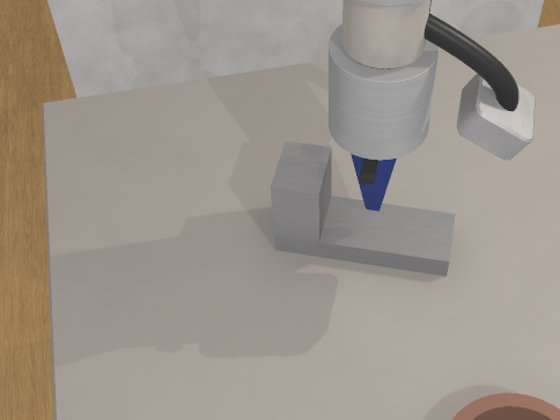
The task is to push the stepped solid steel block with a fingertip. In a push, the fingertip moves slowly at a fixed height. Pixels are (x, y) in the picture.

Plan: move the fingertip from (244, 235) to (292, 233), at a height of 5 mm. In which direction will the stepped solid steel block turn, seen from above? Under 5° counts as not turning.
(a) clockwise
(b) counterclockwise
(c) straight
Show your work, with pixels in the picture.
In the picture, it goes mostly right.
The center of mass is at (338, 214). Projected to the push's height, it's at (338, 231).
The push's line passes through the center of mass.
Pushing right, through the center of mass, slides it with almost no turn.
Answer: c
